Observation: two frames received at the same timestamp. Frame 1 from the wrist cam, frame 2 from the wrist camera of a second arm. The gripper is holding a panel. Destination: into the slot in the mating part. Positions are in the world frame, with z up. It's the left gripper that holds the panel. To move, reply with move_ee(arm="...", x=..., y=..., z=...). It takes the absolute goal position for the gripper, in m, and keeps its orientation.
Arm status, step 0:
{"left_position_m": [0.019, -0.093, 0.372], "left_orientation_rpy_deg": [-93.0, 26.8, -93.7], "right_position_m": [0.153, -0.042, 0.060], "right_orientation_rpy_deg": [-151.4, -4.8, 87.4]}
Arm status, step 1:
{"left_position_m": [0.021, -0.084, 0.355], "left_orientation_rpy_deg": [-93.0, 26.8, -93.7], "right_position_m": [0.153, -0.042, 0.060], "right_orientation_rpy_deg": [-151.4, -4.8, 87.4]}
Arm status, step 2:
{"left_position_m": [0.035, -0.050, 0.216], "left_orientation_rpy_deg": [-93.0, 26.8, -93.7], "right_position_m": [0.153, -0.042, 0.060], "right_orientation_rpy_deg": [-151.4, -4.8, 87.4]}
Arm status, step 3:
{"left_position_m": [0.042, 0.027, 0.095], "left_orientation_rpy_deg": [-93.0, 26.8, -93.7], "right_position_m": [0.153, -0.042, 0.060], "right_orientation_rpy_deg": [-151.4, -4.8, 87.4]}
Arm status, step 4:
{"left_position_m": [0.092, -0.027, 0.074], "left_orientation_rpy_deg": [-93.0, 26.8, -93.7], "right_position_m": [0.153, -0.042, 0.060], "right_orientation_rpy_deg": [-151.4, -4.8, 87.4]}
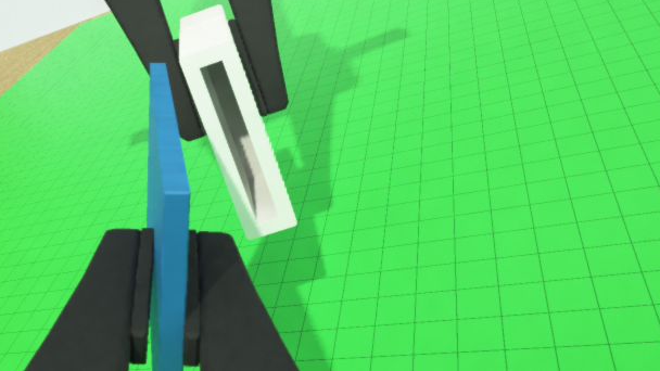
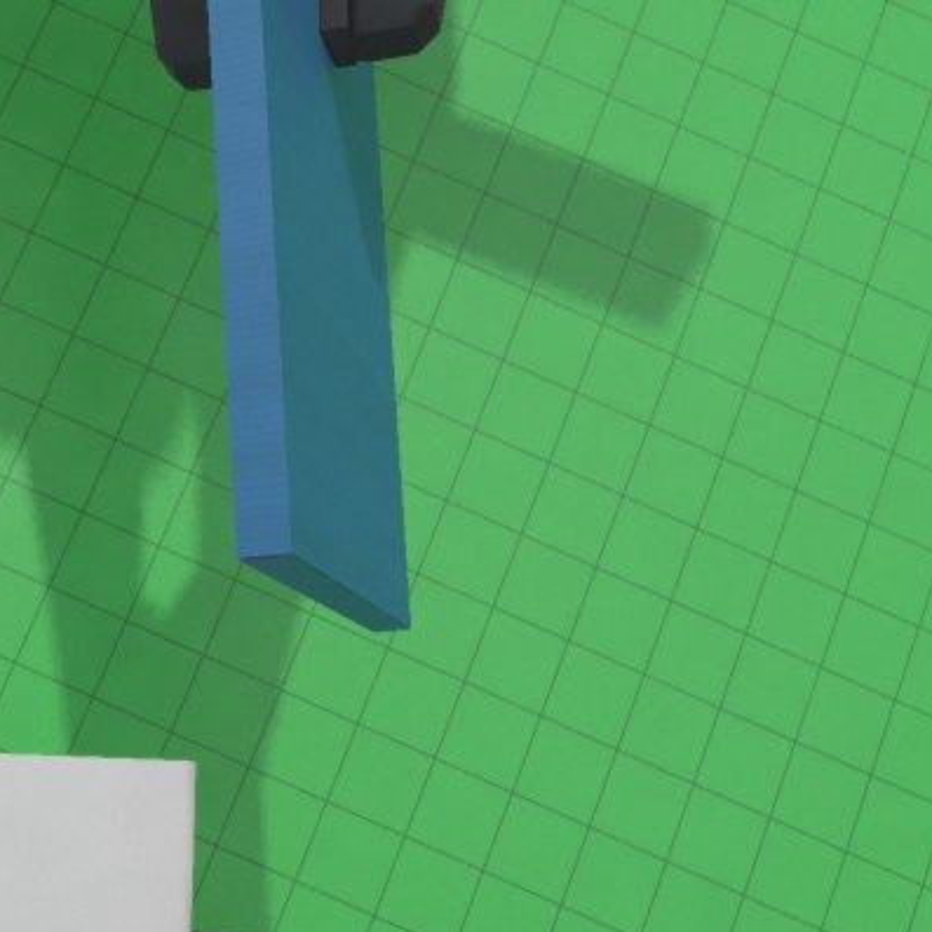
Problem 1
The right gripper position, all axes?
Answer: [0.153, -0.042, 0.060]
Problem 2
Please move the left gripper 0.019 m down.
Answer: move_ee(arm="left", x=0.092, y=-0.027, z=0.055)
